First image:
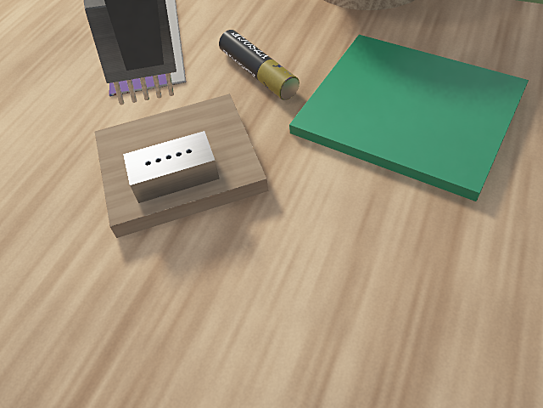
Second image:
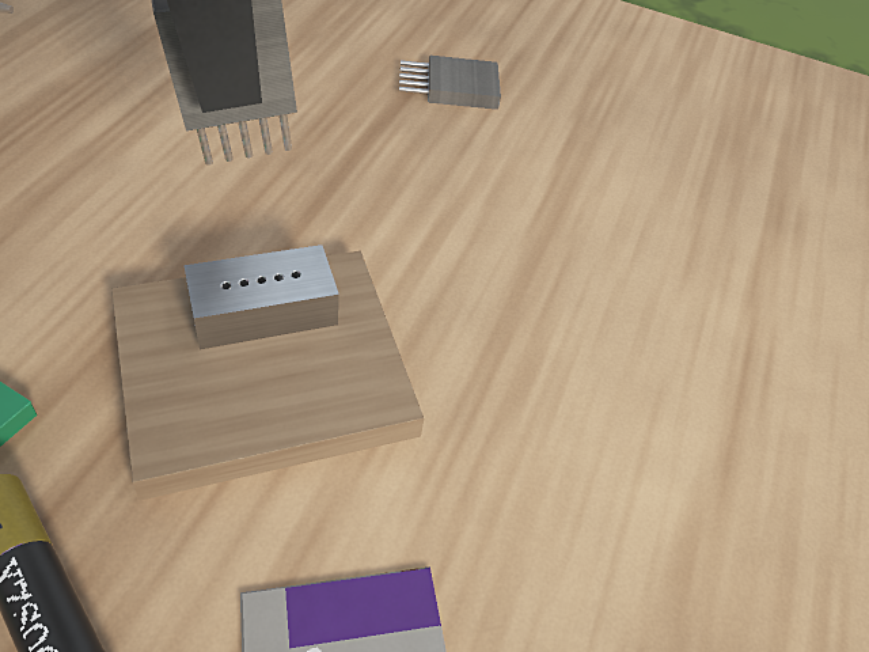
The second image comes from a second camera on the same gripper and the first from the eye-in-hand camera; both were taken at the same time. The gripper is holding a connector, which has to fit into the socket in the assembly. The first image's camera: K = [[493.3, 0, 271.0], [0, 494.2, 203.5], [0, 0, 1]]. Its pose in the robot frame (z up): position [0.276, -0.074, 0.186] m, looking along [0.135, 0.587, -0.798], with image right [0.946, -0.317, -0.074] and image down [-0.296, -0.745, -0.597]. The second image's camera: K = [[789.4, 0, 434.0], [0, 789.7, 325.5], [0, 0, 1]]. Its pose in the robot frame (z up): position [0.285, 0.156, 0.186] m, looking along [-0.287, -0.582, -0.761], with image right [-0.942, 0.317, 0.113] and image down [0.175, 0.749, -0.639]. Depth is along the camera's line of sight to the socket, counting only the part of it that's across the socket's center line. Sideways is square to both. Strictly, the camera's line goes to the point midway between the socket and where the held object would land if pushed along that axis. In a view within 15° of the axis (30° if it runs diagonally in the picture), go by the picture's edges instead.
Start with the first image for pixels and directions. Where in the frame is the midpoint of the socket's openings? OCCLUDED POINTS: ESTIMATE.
(168, 157)
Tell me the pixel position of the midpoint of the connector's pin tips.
(146, 98)
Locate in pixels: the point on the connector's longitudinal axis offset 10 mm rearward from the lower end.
(140, 69)
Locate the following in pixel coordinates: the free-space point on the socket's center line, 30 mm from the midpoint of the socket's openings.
(143, 86)
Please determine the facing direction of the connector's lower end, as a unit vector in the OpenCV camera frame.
[-0.02, 0.62, 0.78]
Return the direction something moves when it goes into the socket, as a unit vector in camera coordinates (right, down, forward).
[0.07, 0.60, 0.80]
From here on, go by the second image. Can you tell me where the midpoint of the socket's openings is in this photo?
(261, 279)
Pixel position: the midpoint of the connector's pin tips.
(249, 155)
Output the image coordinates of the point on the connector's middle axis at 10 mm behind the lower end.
(239, 108)
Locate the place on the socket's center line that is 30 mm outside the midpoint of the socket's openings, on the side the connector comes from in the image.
(252, 161)
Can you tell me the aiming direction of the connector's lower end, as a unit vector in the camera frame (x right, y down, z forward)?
[-0.02, 0.62, 0.78]
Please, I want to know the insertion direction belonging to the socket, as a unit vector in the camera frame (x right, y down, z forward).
[-0.11, 0.64, 0.76]
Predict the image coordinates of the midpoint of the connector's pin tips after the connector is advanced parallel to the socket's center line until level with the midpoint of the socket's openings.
(258, 266)
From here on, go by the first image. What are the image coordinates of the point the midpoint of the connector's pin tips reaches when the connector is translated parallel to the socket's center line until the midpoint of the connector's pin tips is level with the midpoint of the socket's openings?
(170, 165)
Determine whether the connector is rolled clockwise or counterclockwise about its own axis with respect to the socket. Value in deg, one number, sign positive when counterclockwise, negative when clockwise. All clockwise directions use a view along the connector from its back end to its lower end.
-1
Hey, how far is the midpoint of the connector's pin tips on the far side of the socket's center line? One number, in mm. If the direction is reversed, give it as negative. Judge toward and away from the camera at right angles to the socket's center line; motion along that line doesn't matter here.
-3.7
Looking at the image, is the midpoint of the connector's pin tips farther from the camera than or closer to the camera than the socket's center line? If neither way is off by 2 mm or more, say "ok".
closer
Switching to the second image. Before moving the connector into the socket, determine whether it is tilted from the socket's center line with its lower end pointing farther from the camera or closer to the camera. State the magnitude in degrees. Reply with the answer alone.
1° farther
